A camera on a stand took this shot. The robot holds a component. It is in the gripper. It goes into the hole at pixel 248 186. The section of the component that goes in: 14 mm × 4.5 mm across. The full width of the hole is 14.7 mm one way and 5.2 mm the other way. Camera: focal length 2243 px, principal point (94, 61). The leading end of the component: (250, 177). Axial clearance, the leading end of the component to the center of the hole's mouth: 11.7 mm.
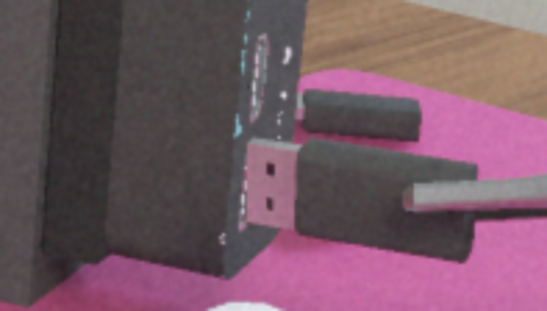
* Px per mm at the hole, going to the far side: 1.6
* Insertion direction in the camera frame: [-0.92, -0.17, 0.36]
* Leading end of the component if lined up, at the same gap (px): (309, 198)
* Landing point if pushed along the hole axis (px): (183, 164)
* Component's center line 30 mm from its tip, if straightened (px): (427, 213)
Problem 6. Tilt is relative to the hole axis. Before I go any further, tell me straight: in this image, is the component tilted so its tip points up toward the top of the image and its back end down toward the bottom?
No
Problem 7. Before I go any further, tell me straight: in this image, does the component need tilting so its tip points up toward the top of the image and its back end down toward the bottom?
Yes
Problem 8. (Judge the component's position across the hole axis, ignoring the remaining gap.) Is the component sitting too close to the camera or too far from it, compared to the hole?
Too close
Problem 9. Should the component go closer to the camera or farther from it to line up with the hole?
Farther
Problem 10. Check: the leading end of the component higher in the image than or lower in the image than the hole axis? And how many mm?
Higher, 1.5 mm
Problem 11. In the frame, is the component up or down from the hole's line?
It's up from the line in the frame.
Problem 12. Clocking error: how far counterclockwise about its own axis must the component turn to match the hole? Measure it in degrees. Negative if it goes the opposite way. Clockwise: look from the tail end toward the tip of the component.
-7
